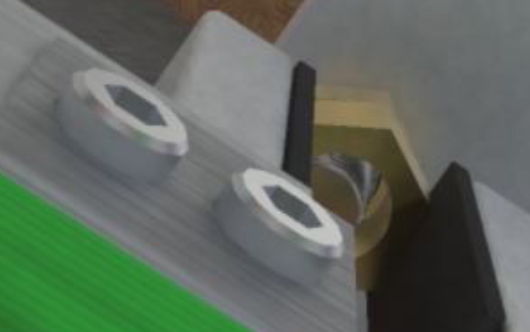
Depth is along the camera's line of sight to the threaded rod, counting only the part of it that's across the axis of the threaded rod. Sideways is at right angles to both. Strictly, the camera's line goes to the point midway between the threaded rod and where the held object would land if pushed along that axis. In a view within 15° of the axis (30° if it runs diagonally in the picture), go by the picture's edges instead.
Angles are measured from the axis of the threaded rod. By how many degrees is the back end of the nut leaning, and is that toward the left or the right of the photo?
9°, toward the right.
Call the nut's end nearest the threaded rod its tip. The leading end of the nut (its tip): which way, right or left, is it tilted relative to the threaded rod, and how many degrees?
Left, 9°
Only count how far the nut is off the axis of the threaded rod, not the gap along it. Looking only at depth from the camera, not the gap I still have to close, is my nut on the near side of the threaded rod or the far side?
It's on the near side.
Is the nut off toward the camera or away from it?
toward
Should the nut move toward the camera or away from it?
away
